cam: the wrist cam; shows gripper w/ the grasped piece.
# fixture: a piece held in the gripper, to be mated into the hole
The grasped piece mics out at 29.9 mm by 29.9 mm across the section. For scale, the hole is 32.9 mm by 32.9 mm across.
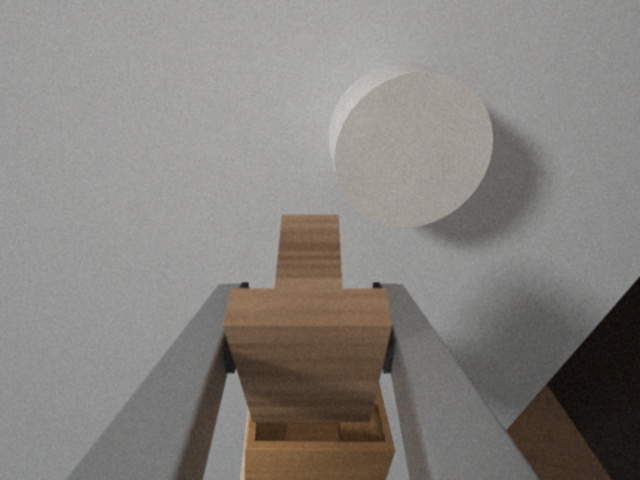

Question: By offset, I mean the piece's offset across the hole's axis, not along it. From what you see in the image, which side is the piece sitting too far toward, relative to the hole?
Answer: The left

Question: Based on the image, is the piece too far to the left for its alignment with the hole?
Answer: Yes

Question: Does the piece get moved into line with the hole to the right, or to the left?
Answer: right

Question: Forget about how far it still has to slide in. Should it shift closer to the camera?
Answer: Yes

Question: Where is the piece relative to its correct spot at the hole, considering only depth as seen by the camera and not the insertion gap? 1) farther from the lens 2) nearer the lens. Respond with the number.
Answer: 1

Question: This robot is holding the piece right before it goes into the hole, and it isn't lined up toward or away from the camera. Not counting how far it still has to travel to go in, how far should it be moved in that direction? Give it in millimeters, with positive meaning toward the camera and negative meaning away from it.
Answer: +2 mm

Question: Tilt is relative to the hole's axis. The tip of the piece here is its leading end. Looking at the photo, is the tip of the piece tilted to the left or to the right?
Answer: To the right.

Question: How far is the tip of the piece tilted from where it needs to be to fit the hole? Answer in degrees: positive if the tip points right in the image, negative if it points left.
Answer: +4°

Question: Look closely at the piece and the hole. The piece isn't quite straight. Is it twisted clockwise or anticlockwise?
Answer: clockwise

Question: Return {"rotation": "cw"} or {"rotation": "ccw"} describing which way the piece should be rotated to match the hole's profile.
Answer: {"rotation": "ccw"}

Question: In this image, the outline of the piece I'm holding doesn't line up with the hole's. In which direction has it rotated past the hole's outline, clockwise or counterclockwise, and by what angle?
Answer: Clockwise, 3°.

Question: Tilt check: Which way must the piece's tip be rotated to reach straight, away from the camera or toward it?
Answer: The tip must be rotated 16° toward the camera.

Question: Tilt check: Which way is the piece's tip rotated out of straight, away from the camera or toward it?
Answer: The tip is rotated 16° away from the camera.
